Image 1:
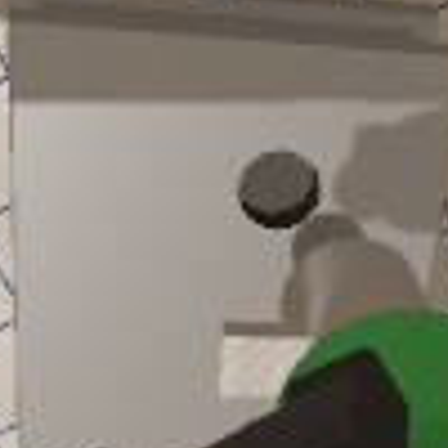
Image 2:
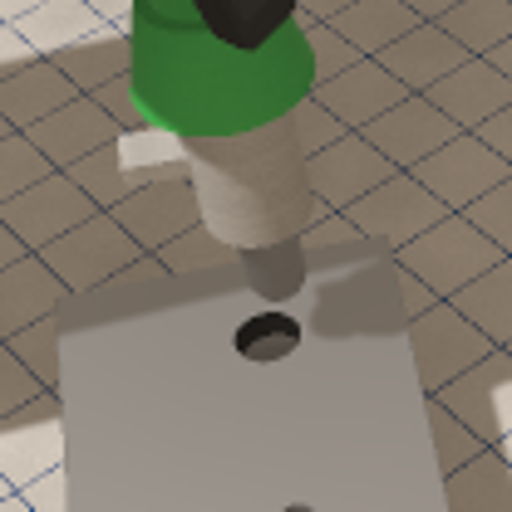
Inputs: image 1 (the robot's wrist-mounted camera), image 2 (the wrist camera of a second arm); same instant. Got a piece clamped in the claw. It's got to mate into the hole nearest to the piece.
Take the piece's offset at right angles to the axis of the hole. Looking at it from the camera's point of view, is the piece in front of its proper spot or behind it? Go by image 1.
behind
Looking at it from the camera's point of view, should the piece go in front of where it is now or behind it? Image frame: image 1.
front
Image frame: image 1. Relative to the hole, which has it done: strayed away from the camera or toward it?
away
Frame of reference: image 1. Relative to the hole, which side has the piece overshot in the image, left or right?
Right
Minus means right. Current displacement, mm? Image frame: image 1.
-3.0 mm
